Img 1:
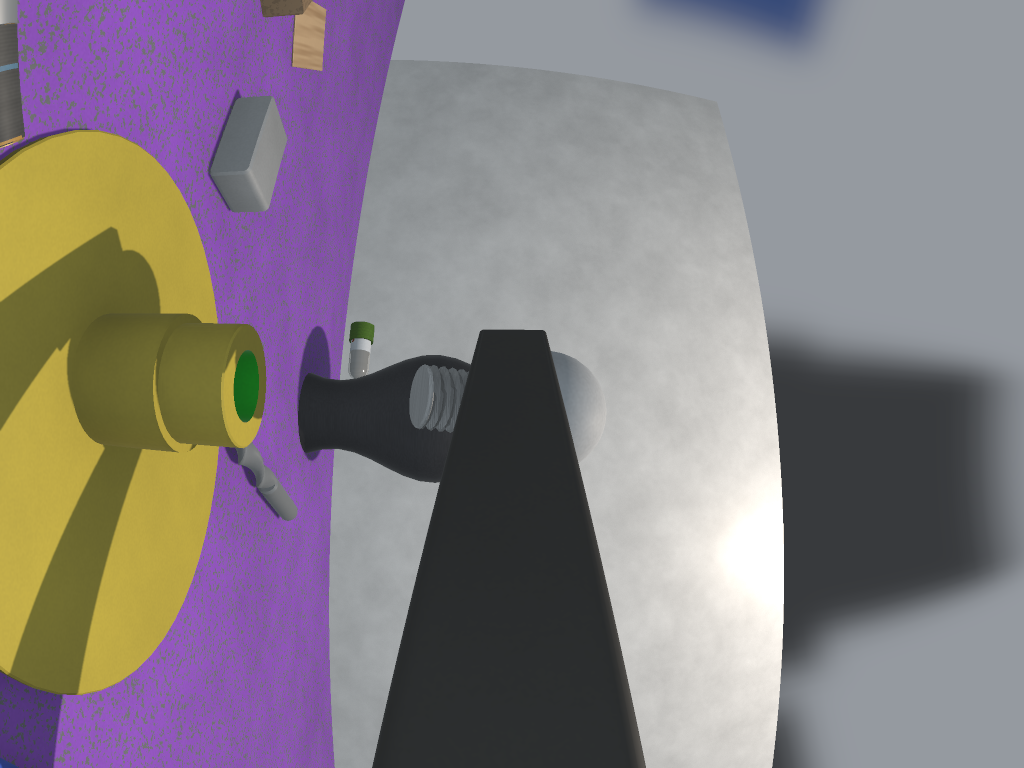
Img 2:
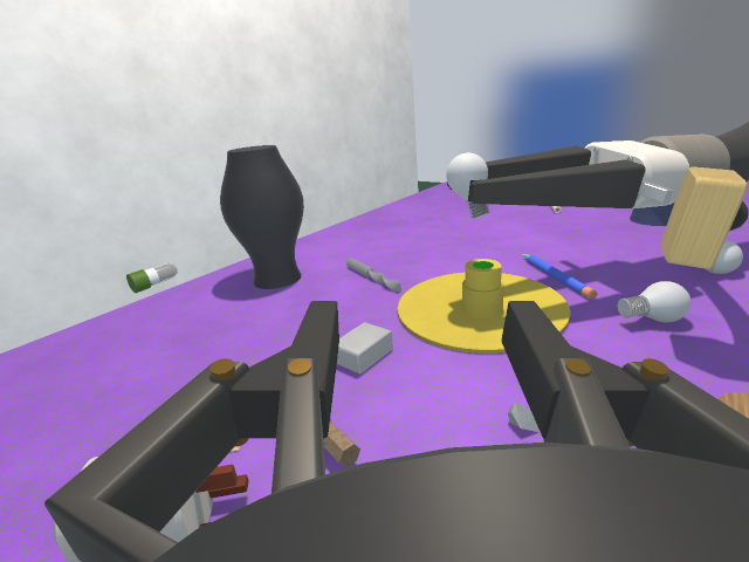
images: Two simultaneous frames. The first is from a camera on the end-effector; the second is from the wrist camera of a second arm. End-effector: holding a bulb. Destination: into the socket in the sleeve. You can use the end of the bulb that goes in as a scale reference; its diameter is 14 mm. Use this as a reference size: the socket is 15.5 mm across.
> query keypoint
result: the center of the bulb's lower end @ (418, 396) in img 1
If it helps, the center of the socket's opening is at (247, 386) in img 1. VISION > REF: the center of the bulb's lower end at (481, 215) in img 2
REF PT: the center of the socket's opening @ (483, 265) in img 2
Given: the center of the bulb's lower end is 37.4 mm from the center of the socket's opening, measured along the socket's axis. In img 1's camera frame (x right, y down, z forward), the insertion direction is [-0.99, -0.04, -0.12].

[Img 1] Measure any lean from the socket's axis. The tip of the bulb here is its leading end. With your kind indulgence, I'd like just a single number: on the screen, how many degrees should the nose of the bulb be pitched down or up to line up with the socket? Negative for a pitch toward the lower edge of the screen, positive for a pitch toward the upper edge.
-4.8°

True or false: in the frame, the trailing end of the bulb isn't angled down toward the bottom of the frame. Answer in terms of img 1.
False
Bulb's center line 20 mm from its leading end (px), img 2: (472, 189)
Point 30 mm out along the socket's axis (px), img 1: (382, 392)
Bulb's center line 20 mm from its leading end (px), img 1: (503, 406)
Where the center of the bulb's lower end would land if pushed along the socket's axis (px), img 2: (480, 264)

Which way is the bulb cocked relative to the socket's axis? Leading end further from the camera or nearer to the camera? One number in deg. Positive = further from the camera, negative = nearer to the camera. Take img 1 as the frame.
-20.7

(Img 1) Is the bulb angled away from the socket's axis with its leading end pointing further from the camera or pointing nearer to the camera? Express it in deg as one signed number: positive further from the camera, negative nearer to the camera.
-20.7
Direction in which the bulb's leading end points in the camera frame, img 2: [0.36, 0.92, 0.15]
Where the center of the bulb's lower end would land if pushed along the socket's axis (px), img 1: (249, 388)
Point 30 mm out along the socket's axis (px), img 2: (483, 226)
